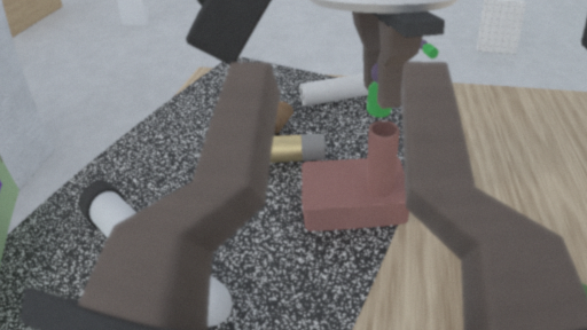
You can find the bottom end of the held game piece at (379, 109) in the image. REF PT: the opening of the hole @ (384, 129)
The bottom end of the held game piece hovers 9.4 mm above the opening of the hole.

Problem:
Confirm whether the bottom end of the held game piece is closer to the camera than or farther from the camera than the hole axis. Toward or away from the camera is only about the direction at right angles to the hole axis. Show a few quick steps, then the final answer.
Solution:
Bottom at (379, 109), hole at (384, 129)
Gap along the axis ≈ 9.4 mm
Pushed straight in, it lands at (378, 124)
Its miss has a component of 4.7 px farther from the camera
Scale that way ≈ 1.13 px/mm
Offset = 4.7 / 1.13 = 4.2 mm
Answer: Farther

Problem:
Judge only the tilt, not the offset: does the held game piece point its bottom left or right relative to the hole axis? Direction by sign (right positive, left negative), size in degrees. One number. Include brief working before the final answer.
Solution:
Bottom at (379, 109)
10 mm back along its center line: (380, 94)
If it were straight, that would be at (379, 92)
The difference has a component of 0.9 px right
At about 2.0 px/mm, that's 0.9 / 2.0 = 0.4 mm
Its upper end leans asin(0.4 / 10) = 2° that way, so its bottom points left
Answer: -2
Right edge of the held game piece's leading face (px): (390, 110)
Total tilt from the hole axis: 9°
